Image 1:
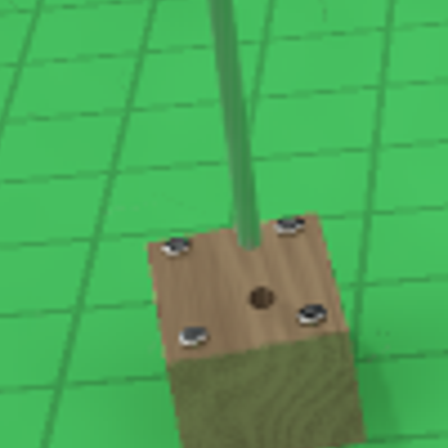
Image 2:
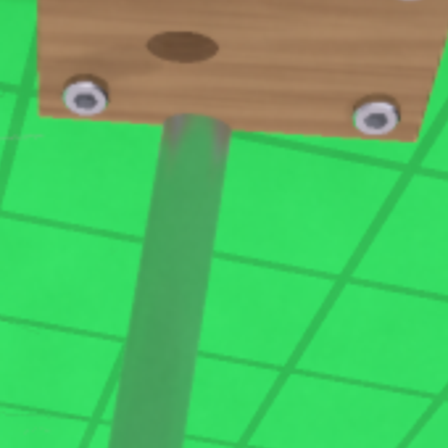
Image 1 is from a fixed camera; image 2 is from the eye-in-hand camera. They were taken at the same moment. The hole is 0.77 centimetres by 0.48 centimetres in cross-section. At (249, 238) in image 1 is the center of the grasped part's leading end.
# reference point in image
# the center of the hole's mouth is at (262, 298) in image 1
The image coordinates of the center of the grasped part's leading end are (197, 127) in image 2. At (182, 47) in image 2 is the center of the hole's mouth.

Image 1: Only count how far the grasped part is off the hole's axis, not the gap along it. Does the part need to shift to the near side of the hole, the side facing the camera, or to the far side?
near
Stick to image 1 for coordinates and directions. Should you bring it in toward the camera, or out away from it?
In toward the camera
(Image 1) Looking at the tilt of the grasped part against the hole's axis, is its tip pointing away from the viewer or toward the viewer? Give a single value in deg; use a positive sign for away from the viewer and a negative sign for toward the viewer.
4
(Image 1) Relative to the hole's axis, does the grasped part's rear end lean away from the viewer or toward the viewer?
toward
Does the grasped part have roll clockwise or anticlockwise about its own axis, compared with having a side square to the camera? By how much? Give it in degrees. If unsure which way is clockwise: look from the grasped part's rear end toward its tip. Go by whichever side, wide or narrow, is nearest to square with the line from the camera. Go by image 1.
Hard to tell from this view: somewhere between 39° clockwise and 11° anticlockwise. I'd look again from closer, or from another side.
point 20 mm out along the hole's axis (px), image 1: (244, 197)
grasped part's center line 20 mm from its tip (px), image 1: (237, 139)
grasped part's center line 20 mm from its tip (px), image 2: (170, 291)
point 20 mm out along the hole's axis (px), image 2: (171, 200)
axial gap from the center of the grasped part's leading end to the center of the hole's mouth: 10.8 mm
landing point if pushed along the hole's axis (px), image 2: (203, 46)
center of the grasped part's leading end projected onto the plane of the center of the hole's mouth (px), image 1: (259, 292)
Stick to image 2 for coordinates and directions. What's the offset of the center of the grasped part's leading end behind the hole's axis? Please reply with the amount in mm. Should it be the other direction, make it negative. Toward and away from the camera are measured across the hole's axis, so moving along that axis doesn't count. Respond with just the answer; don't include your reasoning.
-0.2
